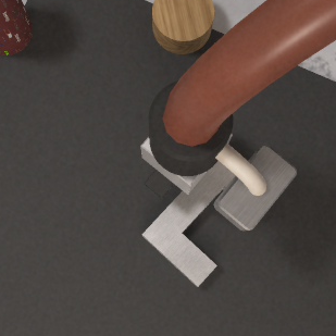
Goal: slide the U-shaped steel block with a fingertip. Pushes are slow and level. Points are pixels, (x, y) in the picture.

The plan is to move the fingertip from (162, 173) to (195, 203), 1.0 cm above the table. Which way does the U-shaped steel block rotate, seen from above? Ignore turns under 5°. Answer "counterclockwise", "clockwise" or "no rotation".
no rotation
